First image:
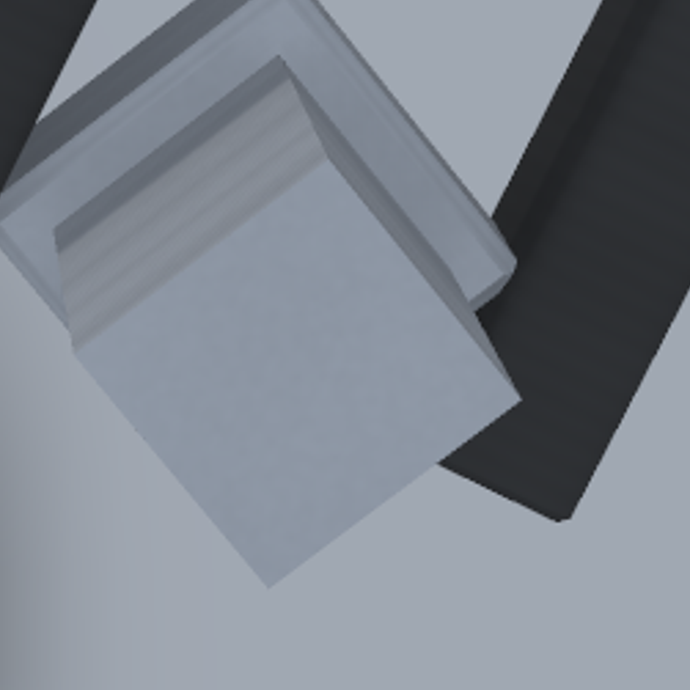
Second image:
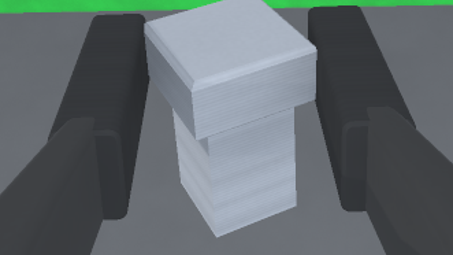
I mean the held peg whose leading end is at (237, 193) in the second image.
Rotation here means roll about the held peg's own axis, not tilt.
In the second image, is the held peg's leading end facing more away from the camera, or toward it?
Away
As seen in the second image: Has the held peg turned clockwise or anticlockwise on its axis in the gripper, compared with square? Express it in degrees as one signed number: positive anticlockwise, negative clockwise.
25
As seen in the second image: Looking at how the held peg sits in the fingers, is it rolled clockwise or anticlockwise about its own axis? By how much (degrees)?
Anticlockwise, 25°
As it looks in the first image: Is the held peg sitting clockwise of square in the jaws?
Yes
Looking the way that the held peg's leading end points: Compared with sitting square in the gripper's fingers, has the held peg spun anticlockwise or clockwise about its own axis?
Anticlockwise
